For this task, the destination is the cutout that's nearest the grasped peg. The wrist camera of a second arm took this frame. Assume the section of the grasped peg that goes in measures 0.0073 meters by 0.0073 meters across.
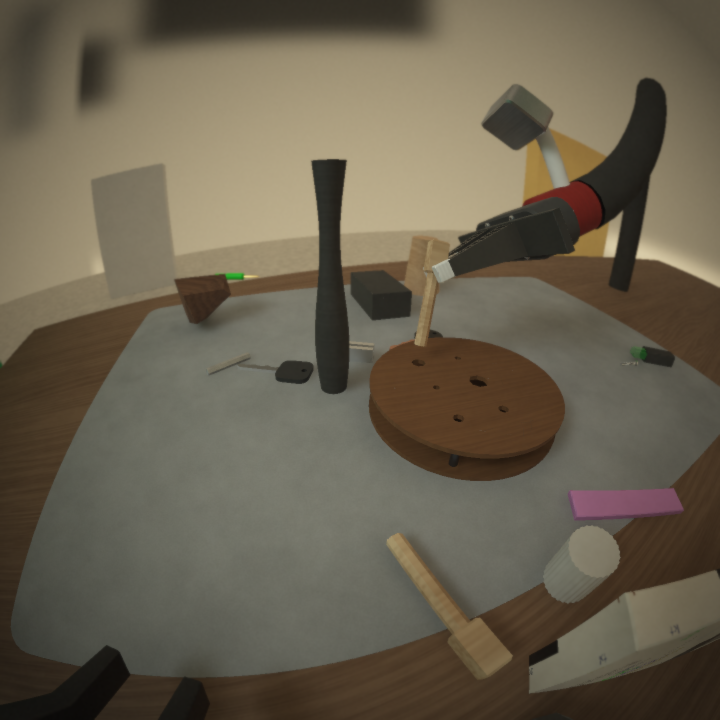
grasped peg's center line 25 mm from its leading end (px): (427, 306)
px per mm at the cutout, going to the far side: 0.8

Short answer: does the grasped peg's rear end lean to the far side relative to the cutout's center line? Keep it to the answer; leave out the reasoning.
yes

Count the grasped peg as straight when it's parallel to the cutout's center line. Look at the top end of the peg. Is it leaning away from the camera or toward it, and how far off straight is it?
Away from the camera, 20 degrees
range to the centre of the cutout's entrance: 22.2 cm

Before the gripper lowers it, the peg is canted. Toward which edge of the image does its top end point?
Right

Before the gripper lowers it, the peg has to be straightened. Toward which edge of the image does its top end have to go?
Left
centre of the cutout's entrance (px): (418, 362)
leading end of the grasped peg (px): (420, 345)

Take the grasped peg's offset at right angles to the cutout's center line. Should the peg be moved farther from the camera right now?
No
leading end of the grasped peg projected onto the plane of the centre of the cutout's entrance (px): (418, 360)
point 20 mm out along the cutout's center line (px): (421, 334)
